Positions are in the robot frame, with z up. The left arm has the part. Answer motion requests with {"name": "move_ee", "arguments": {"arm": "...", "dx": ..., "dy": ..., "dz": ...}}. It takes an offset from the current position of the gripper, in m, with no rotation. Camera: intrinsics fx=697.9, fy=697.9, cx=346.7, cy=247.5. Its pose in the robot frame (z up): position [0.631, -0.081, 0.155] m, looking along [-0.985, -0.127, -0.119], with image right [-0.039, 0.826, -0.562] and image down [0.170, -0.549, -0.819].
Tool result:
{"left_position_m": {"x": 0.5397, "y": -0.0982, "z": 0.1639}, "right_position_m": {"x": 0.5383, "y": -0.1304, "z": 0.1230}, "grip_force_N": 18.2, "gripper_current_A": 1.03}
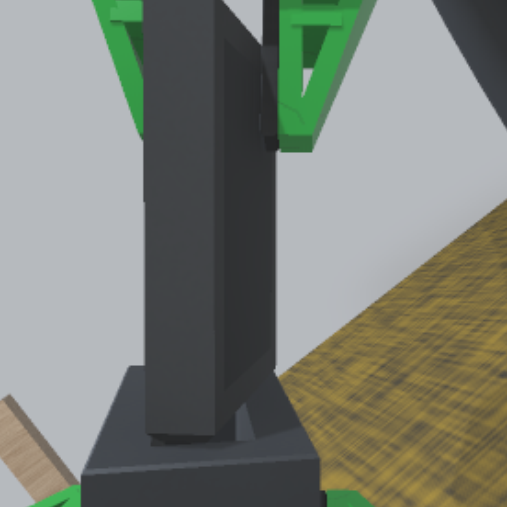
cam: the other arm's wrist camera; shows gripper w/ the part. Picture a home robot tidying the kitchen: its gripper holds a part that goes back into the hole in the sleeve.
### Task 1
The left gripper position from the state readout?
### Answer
{"x": 0.5397, "y": -0.0982, "z": 0.1639}
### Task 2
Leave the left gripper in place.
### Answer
{"name": "move_ee", "arguments": {"arm": "left", "dx": 0.0000, "dy": 0.0000, "dz": 0.0000}}
